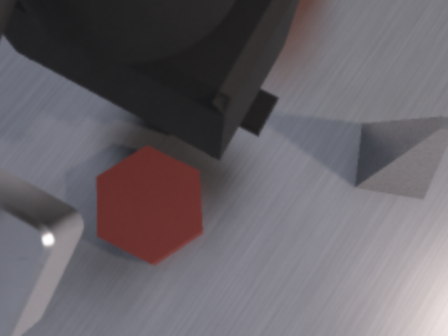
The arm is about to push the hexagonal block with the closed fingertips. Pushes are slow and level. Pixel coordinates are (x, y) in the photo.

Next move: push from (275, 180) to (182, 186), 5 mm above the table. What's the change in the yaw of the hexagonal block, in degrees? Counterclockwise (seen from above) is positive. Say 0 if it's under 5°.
25
